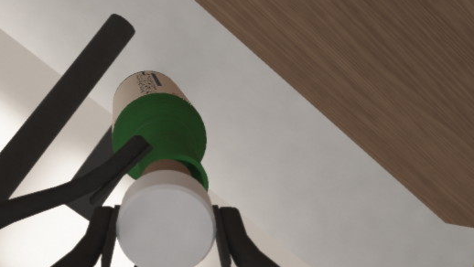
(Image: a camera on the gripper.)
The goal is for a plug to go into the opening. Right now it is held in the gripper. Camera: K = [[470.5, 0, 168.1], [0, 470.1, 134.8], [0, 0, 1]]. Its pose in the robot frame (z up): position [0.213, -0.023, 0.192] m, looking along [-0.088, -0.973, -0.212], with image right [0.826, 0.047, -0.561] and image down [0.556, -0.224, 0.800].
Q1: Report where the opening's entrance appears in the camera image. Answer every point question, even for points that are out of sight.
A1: [175, 186]
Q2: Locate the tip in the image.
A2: [166, 184]
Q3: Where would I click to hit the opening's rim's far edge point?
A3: [183, 211]
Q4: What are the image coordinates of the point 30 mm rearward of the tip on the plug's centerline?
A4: [166, 222]
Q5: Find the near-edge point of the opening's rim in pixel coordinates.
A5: [167, 160]
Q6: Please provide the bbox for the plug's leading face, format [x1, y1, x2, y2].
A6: [139, 159, 193, 209]
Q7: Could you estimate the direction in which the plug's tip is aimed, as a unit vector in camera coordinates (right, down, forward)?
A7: [0.00, -0.28, 0.96]
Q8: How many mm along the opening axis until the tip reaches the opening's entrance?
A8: 5 mm
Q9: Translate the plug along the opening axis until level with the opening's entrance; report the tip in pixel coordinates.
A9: [165, 179]
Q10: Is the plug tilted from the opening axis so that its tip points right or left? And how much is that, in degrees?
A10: right, 6°
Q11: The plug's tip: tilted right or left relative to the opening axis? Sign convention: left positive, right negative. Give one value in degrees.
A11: -6
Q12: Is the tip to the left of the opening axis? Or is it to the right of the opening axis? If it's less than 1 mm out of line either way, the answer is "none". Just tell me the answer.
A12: left
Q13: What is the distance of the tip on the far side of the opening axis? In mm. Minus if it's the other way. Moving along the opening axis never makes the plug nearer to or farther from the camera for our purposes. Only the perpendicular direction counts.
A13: -4
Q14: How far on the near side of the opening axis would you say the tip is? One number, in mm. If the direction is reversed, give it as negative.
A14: 4
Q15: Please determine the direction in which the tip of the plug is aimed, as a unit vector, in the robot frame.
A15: [-0.24, -0.87, -0.43]
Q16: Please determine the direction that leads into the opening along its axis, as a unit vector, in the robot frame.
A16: [-0.32, -0.88, -0.35]
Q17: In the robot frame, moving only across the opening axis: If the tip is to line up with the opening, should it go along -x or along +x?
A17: +x
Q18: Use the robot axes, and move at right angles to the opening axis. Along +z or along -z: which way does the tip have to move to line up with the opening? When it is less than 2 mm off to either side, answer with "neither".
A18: neither
